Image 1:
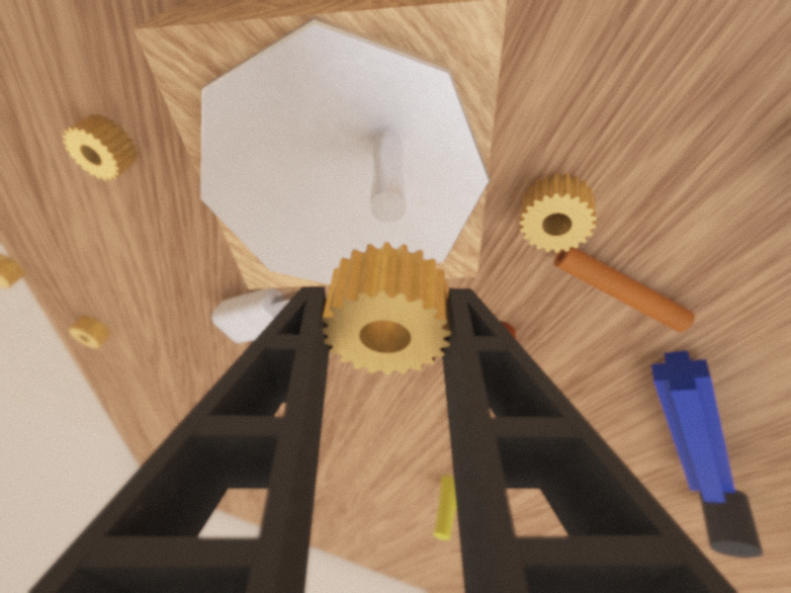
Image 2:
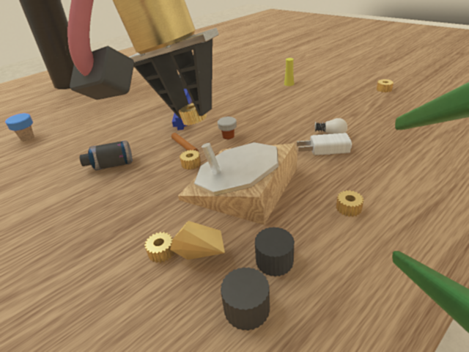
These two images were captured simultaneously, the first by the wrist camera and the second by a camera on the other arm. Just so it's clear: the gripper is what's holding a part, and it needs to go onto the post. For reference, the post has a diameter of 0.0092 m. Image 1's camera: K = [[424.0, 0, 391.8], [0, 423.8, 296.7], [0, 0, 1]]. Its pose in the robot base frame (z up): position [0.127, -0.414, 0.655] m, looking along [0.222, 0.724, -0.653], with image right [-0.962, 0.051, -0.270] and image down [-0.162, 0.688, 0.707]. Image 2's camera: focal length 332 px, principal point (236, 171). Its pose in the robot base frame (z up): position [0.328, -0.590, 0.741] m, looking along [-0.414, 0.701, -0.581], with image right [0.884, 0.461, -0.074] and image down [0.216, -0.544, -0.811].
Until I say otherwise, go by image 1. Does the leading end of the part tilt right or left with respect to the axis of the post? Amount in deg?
4 degrees right
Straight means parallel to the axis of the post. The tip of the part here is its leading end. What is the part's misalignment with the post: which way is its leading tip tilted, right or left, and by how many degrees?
Right, 4 degrees
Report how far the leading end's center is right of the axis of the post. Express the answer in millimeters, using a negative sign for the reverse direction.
0.1
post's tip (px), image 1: (388, 207)
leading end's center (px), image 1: (389, 287)
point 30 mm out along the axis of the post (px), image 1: (388, 292)
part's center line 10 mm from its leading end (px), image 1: (386, 324)
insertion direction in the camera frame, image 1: [-0.01, -0.72, 0.69]
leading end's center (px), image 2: (195, 119)
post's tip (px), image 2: (205, 145)
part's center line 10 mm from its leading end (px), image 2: (191, 110)
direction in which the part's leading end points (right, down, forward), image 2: [0.27, 0.83, 0.49]
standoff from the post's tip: 28.7 mm
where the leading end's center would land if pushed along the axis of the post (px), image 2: (205, 145)
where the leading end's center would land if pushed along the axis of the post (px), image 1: (388, 207)
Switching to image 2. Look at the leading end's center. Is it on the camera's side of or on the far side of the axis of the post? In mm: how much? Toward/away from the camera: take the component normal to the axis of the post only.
0.2 mm to the far side
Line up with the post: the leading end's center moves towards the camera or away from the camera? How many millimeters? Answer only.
0.2 mm towards
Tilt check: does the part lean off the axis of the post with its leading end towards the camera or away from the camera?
away
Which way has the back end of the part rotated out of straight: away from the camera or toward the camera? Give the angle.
Toward the camera, 3°
